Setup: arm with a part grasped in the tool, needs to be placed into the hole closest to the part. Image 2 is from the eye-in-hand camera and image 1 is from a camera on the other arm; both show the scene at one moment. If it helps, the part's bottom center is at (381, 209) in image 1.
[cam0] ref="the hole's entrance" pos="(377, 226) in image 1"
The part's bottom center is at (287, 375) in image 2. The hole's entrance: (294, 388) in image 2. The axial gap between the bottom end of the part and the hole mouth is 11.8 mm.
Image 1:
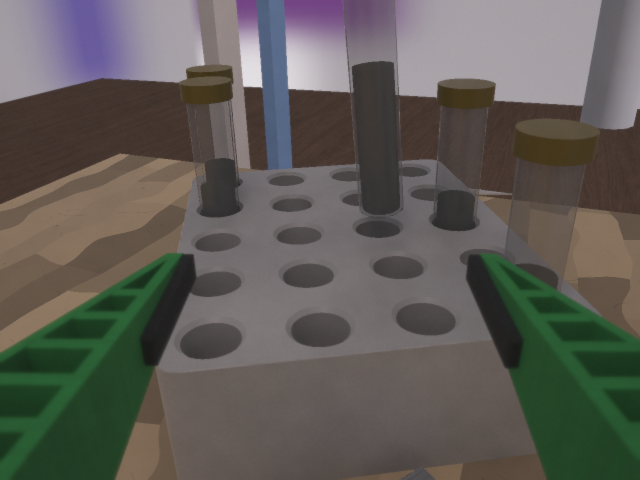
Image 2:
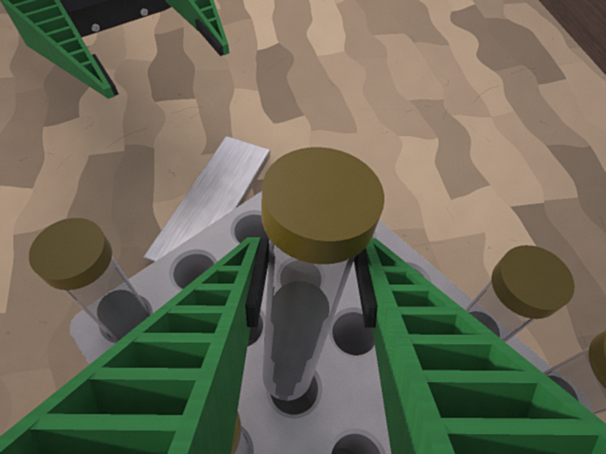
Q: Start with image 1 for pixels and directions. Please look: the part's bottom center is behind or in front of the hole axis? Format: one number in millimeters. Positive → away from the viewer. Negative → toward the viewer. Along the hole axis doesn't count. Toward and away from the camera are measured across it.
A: -4.2
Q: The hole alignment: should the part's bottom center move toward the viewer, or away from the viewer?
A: away
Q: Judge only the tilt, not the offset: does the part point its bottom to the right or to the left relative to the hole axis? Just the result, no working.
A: right
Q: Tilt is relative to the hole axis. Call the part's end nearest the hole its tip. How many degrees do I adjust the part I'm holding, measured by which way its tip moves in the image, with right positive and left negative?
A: -5°
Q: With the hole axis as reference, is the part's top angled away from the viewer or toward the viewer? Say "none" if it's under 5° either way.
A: none
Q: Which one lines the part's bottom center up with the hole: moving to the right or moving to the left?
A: left
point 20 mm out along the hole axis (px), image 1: (378, 191)
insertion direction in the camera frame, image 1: [0.03, 0.90, 0.44]
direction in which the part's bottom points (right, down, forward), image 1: [0.11, 0.89, 0.45]
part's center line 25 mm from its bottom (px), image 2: (290, 356)
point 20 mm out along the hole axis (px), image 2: (294, 377)
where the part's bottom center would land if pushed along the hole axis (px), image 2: (287, 381)
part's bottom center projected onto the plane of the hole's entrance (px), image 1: (380, 230)
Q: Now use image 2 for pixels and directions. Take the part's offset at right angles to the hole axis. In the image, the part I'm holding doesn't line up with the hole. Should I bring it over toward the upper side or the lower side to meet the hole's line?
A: lower
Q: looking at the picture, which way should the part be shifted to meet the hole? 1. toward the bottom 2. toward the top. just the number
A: 1
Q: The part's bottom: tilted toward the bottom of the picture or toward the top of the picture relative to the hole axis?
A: down
